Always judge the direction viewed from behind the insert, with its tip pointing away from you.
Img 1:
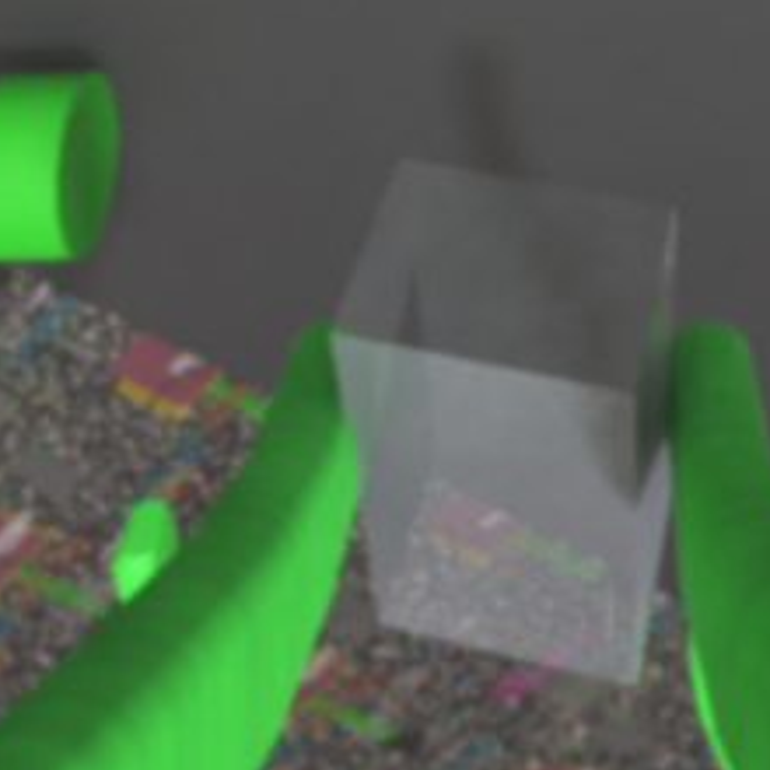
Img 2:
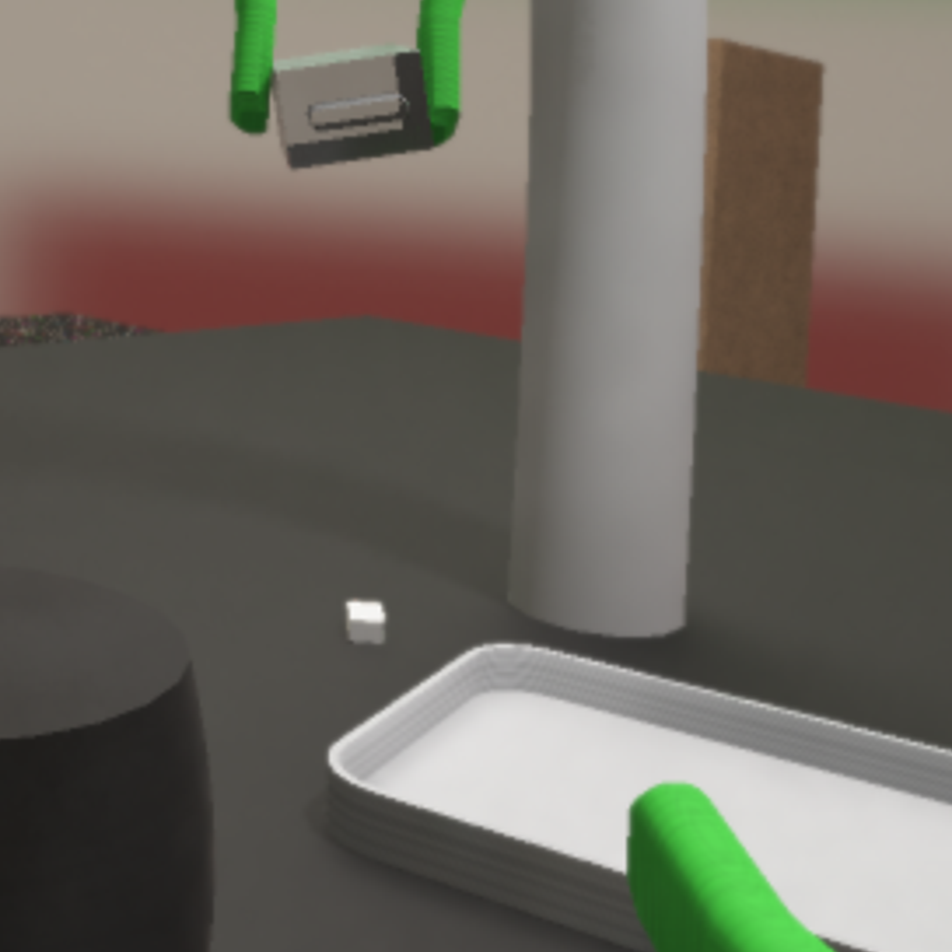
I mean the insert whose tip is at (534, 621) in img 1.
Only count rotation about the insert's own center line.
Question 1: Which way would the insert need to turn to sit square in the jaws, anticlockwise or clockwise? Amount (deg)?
12.7° anticlockwise
